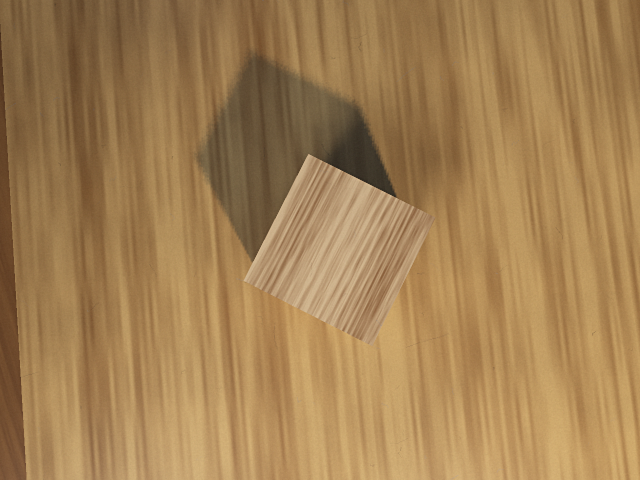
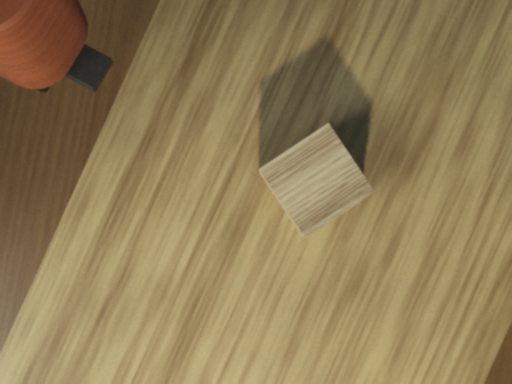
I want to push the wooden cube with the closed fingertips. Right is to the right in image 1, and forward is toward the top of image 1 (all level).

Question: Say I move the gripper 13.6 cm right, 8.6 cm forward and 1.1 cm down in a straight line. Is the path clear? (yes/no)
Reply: yes
